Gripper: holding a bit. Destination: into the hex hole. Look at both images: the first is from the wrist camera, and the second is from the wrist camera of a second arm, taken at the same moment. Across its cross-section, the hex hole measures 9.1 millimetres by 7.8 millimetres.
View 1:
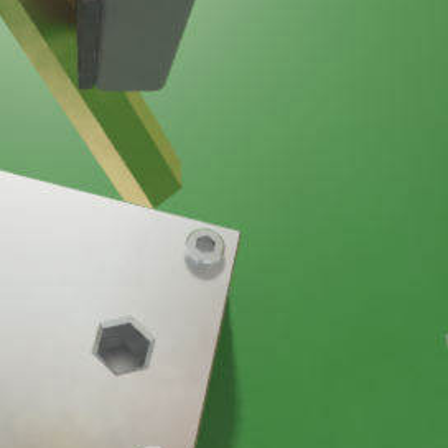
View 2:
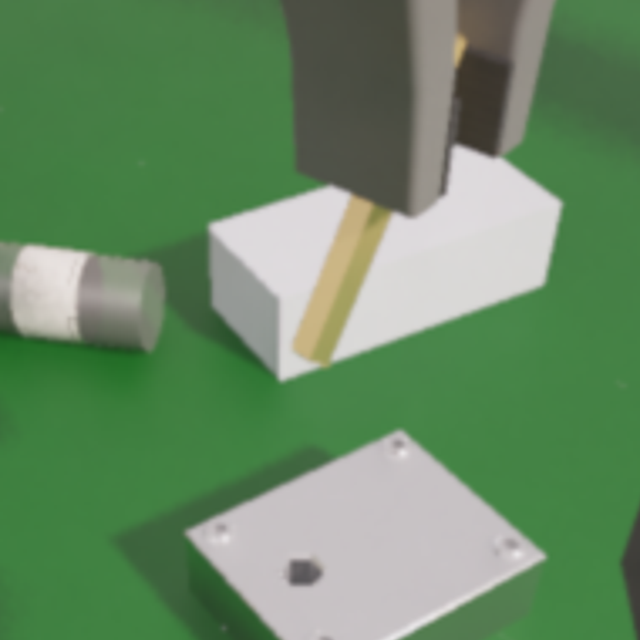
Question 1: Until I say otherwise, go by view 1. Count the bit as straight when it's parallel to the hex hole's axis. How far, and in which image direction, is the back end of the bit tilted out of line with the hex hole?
25.6° to the left

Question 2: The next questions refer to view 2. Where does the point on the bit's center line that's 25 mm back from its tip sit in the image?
x=368, y=211

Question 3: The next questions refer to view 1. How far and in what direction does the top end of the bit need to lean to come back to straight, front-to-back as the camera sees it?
1.5° toward the camera

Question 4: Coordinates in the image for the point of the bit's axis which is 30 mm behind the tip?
x=57, y=30

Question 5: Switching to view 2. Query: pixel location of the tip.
x=310, y=355

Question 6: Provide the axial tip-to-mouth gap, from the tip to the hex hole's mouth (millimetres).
53.4 mm

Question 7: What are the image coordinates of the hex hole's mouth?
x=301, y=569

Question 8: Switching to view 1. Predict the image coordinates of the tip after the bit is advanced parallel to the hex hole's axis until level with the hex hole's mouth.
x=124, y=345

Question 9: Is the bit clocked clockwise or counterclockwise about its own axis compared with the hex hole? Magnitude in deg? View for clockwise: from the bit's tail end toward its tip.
Counterclockwise, 16.1°

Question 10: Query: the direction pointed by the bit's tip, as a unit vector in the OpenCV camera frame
[0.46, 0.59, 0.66]

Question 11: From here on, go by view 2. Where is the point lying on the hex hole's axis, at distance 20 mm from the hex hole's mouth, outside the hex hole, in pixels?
x=304, y=499

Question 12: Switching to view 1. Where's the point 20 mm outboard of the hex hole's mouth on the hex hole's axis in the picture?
x=132, y=294

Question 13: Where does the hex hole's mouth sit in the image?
x=123, y=345

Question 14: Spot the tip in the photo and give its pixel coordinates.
x=153, y=182

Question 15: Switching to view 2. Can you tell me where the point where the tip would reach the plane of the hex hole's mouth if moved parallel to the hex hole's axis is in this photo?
x=301, y=570

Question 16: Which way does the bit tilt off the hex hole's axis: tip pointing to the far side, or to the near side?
Near side

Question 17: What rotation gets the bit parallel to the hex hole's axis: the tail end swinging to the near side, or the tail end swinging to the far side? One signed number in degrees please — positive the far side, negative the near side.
-16.4
